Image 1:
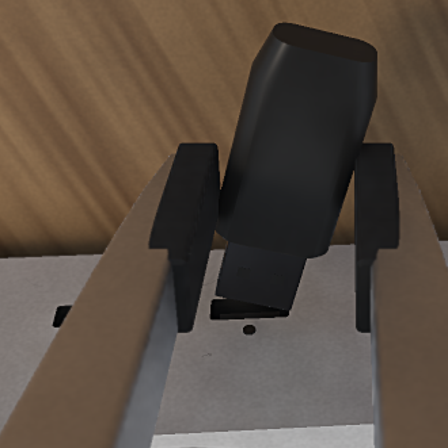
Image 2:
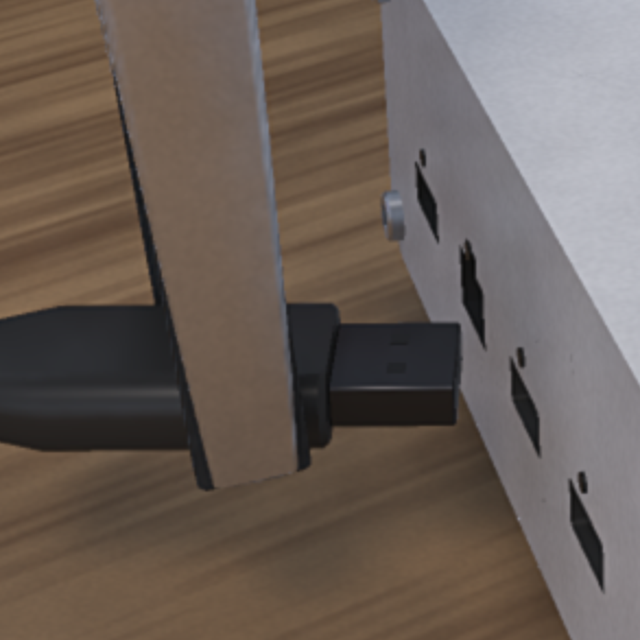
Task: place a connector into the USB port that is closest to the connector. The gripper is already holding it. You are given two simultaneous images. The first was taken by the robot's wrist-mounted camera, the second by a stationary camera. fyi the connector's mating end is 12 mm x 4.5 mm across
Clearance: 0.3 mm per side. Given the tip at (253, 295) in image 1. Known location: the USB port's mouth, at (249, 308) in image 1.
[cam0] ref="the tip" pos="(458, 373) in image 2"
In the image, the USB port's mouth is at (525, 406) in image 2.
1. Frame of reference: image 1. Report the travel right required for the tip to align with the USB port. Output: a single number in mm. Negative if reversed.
-0.8
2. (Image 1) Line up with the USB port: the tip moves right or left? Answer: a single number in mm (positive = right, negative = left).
-0.8
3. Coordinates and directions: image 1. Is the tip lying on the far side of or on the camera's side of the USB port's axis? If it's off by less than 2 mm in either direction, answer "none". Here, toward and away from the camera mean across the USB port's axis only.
camera's side
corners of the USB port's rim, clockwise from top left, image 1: (211, 299), (288, 295), (289, 317), (209, 320)
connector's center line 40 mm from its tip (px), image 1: (316, 74)
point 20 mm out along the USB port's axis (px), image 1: (244, 207)
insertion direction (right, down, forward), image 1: [-0.01, 0.87, 0.50]
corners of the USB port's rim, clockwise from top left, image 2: (509, 353), (538, 413), (540, 461), (511, 400)
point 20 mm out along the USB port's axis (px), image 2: (319, 435)
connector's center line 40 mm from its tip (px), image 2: (41, 377)
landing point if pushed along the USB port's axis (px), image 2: (521, 364)
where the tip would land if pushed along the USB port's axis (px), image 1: (255, 325)
